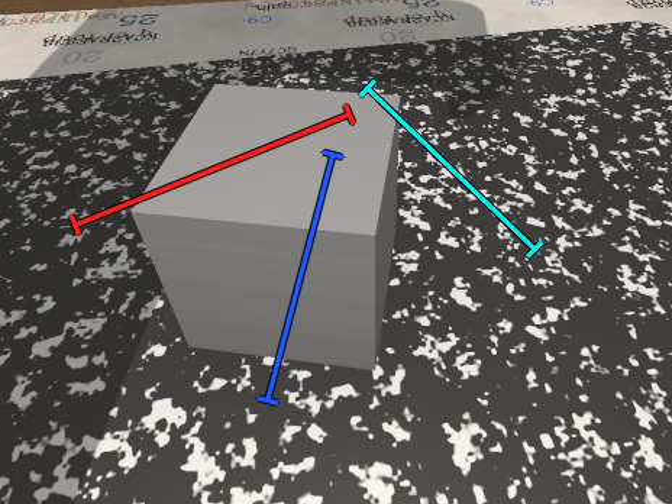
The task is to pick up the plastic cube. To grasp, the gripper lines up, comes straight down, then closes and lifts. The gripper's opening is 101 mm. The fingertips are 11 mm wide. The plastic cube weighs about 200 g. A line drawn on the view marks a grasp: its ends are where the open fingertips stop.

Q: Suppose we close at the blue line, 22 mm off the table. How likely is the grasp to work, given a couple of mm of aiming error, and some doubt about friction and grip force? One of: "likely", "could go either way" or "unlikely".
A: likely
